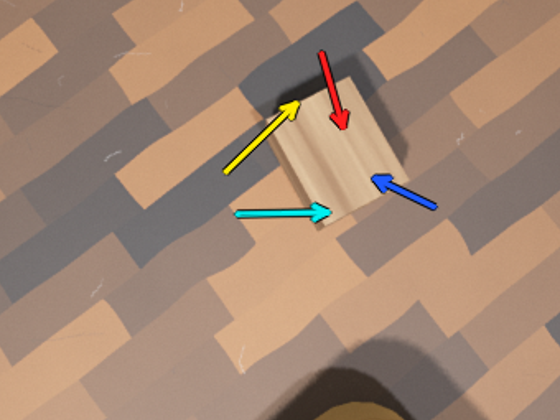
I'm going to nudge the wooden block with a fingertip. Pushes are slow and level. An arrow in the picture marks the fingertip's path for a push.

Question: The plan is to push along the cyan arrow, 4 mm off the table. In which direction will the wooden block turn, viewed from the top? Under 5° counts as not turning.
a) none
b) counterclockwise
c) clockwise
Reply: b
